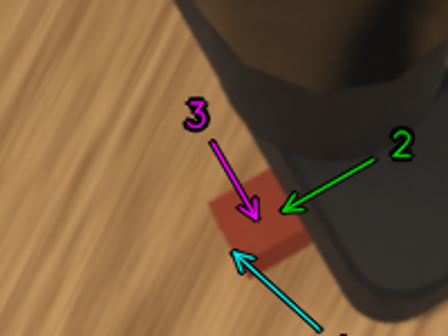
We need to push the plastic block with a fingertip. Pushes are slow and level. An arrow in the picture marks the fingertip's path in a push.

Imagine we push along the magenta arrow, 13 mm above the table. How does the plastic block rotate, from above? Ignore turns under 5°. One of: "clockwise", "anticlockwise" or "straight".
straight
